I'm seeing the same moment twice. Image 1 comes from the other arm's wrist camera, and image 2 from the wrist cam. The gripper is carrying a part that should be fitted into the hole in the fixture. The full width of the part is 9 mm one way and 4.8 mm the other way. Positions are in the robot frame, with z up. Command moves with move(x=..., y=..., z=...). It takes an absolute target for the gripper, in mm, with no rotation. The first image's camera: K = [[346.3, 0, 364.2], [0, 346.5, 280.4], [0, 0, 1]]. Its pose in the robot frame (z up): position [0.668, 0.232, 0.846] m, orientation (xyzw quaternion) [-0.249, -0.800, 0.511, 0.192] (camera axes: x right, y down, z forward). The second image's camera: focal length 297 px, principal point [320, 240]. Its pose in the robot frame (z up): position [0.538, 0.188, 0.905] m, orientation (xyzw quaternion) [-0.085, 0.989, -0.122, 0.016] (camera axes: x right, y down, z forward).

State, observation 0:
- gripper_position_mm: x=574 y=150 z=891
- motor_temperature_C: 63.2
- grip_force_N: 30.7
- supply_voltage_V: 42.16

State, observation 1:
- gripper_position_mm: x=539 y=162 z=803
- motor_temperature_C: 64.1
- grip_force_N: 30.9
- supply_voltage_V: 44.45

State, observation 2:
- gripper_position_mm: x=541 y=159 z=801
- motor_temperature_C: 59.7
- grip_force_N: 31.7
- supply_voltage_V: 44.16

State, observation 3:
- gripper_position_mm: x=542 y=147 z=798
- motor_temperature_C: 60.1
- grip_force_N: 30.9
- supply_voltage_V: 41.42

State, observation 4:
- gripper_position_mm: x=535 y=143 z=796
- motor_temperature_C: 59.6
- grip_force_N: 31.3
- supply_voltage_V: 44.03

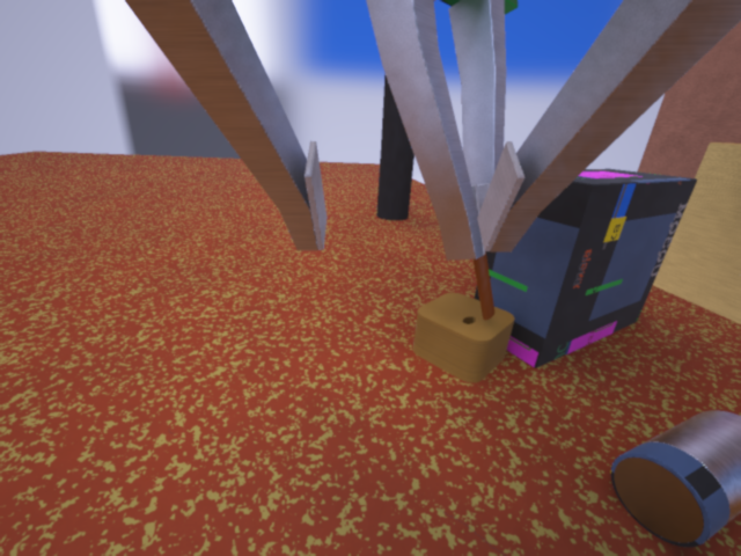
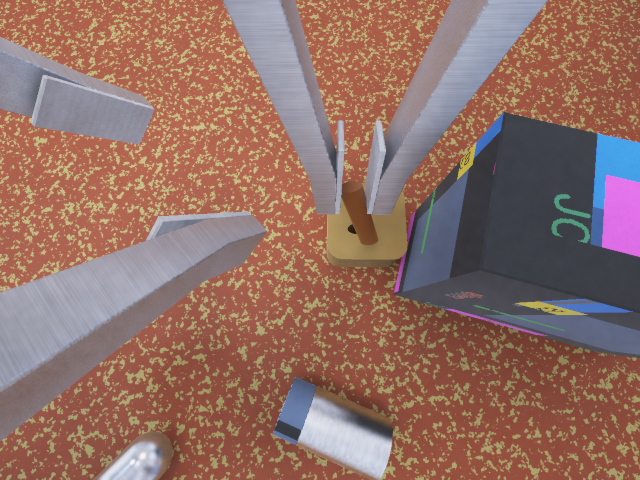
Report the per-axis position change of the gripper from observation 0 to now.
x=-39 y=-7 z=-95
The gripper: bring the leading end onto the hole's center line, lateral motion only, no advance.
move(x=541, y=137, z=796)
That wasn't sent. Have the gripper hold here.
move(x=535, y=143, z=796)
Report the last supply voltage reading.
44.03 V
